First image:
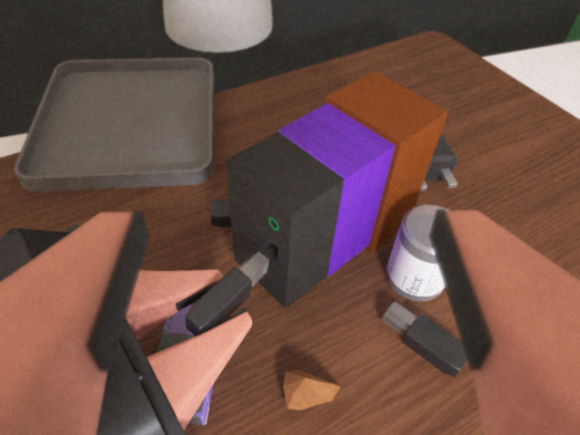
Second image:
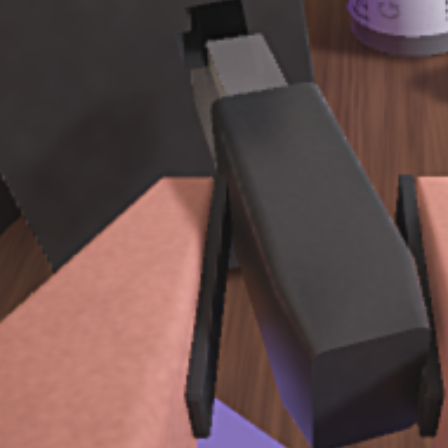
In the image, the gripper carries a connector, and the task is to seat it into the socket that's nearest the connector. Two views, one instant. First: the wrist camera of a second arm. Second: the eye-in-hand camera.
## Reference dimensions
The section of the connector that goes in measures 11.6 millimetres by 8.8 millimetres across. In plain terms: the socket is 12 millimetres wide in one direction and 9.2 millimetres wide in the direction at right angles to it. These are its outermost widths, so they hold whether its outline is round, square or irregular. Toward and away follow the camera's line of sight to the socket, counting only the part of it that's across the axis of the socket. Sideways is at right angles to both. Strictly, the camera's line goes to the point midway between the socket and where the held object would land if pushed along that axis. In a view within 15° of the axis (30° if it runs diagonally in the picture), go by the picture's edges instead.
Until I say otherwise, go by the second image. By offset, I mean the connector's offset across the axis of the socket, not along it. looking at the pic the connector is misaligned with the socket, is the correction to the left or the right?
to the left

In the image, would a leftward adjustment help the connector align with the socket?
Yes

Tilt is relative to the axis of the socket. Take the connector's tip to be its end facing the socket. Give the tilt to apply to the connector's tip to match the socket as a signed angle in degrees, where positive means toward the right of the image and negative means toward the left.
+9°

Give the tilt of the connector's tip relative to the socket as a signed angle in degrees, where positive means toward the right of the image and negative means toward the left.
-9°

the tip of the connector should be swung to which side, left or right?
right

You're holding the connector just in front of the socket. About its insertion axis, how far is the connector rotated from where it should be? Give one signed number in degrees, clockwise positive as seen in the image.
+7°

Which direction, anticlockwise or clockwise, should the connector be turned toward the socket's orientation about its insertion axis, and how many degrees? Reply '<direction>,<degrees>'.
anticlockwise,7

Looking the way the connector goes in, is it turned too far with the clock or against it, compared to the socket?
With it

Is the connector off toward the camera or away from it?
away

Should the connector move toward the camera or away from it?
toward
